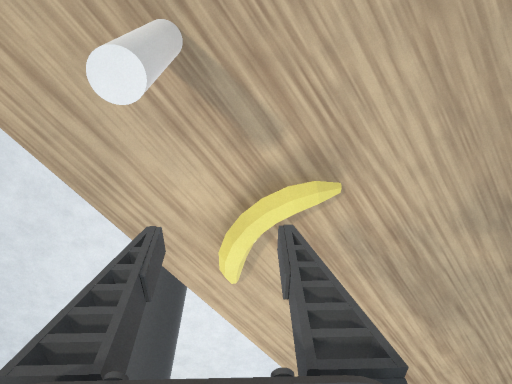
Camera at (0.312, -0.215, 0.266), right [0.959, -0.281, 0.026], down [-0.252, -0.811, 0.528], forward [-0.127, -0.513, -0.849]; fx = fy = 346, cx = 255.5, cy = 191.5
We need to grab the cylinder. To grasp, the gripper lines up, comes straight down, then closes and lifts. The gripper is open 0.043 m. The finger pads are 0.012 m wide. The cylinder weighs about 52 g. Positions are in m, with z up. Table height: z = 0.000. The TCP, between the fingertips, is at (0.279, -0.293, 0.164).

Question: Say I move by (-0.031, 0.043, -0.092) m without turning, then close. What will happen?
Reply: A finger catches its edge, and pushes it aside.

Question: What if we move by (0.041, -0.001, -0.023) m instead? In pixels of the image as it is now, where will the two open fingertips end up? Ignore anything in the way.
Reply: (265, 182) and (366, 181)

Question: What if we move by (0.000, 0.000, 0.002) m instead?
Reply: (163, 241) and (278, 240)

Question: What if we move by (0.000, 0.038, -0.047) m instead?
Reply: (149, 105) and (247, 104)

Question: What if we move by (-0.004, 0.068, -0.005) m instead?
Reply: (56, 56) and (205, 57)
